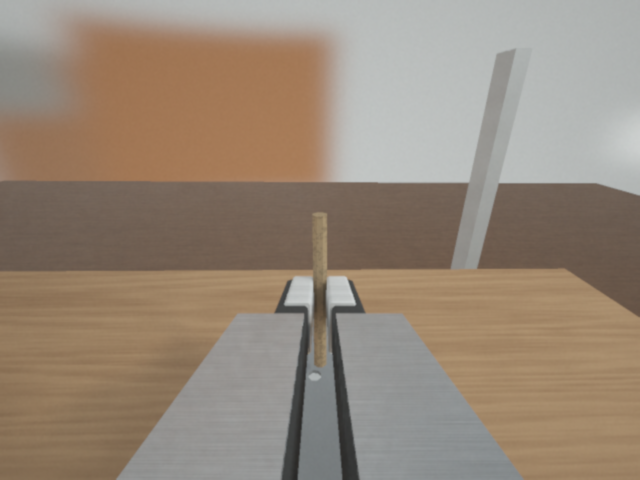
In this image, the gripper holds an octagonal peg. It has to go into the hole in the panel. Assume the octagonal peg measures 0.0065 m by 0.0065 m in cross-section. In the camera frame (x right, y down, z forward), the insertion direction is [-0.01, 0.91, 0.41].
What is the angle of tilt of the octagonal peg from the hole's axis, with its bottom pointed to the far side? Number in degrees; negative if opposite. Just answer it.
-5
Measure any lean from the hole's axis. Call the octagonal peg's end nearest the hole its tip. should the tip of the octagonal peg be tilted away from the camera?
yes
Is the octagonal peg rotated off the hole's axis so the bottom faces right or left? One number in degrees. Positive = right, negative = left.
1
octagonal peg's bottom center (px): (320, 362)
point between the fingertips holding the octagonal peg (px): (320, 296)
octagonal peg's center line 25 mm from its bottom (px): (320, 323)
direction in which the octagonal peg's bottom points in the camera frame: [0.00, 0.94, 0.34]
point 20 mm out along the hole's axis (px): (314, 347)
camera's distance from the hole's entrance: 18.3 cm
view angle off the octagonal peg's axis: 49°
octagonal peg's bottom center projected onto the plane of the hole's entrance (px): (319, 375)
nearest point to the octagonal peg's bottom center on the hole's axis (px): (314, 362)
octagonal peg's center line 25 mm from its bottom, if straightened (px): (320, 325)
